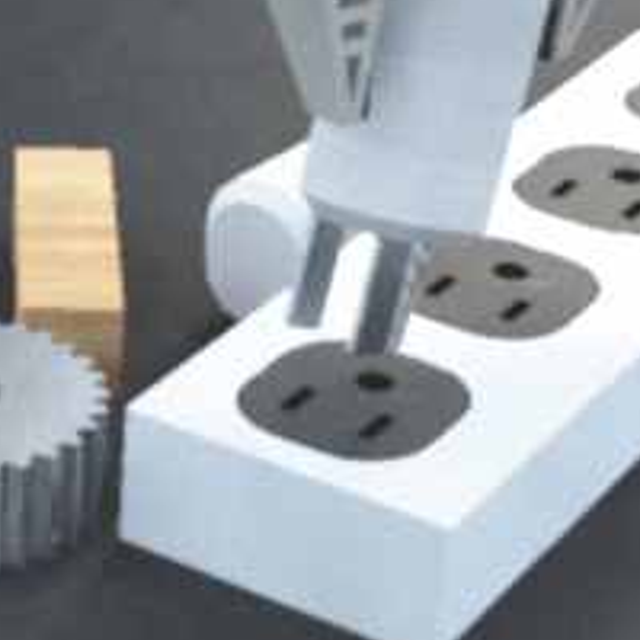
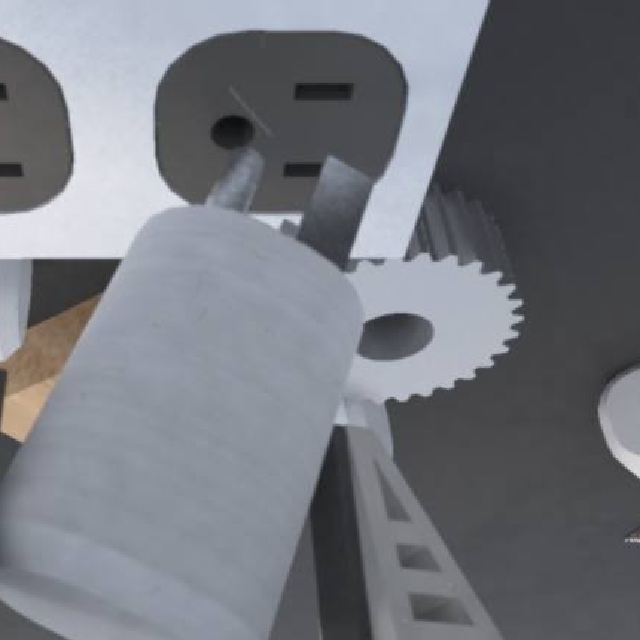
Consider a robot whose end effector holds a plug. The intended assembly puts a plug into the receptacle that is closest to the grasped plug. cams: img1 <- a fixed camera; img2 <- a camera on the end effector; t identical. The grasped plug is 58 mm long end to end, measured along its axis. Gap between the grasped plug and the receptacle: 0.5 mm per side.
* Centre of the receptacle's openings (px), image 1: (354, 398)
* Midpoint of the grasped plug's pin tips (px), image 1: (357, 342)
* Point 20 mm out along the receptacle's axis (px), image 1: (368, 272)
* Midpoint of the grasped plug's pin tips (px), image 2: (289, 182)
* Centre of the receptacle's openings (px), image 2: (277, 132)
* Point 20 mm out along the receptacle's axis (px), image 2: (290, 245)
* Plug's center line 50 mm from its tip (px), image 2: (138, 542)
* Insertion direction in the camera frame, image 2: [-0.01, -0.81, 0.58]
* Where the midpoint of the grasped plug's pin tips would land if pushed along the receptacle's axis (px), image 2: (284, 133)
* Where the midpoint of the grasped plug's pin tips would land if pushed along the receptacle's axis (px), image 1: (351, 400)

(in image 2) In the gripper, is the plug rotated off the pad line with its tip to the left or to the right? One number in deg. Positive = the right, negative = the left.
20.1

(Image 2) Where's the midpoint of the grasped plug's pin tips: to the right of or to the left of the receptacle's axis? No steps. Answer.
Right

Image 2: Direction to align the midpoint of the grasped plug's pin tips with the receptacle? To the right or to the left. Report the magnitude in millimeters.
Left, 0.8 mm

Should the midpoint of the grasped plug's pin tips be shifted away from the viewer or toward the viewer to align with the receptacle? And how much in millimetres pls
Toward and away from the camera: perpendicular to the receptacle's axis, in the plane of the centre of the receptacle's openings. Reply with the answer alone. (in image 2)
Toward, 0.2 mm

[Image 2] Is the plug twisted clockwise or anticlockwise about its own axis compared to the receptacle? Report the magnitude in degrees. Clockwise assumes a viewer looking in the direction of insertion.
Clockwise, 18.7°

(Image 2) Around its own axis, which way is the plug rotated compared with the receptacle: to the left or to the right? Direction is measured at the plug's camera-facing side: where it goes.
Right
